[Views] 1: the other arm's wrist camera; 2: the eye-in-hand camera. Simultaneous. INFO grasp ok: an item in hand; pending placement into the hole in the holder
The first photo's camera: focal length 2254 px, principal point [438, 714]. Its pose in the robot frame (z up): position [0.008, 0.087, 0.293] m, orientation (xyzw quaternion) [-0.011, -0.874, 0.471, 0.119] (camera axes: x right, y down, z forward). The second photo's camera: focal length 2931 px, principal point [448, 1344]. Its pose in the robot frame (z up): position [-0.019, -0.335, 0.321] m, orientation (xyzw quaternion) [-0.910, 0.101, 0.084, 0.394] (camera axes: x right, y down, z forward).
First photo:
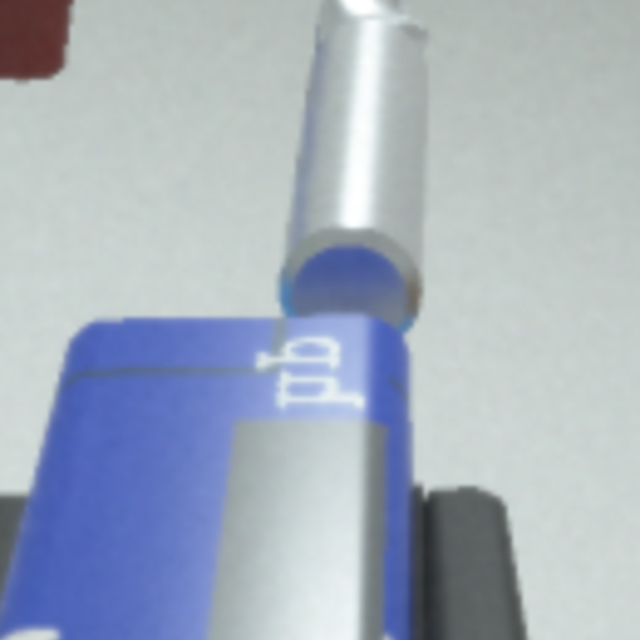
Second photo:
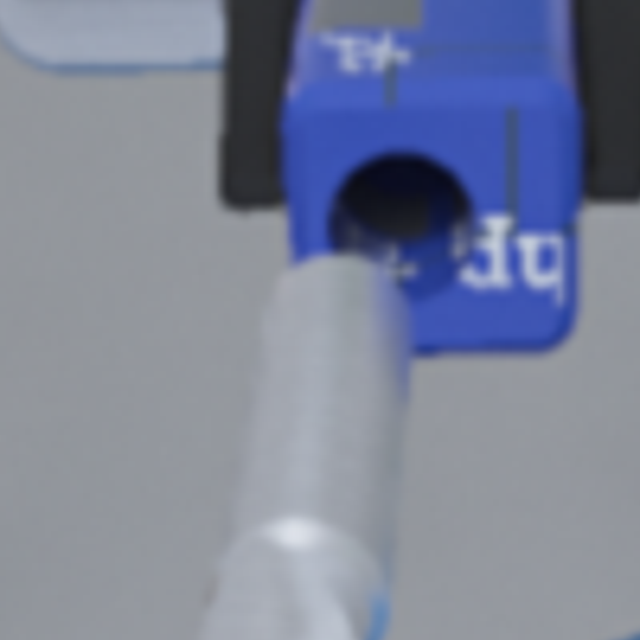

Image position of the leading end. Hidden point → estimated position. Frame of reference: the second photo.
[338, 325]
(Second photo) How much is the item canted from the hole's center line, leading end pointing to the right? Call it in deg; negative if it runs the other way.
+1
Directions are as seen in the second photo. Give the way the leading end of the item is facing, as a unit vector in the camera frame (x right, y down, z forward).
[0.03, -0.65, 0.76]
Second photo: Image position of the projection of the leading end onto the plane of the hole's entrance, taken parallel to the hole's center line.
[349, 225]
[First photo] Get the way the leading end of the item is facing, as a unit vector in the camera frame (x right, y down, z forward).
[-0.01, 0.60, -0.80]
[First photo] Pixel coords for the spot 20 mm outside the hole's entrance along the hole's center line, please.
[292, 328]
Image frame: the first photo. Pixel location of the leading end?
[349, 299]
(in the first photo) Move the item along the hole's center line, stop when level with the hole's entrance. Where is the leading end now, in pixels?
[341, 443]
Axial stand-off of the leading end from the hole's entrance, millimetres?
25 mm
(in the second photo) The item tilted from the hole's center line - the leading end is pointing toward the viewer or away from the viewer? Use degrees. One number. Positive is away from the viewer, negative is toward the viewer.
-1
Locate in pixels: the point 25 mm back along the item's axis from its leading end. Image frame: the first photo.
[359, 182]
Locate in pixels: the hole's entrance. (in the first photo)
[281, 447]
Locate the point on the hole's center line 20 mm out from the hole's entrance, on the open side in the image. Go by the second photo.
[397, 308]
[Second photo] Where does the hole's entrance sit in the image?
[402, 228]
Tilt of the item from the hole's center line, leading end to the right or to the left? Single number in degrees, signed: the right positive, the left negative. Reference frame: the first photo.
-1
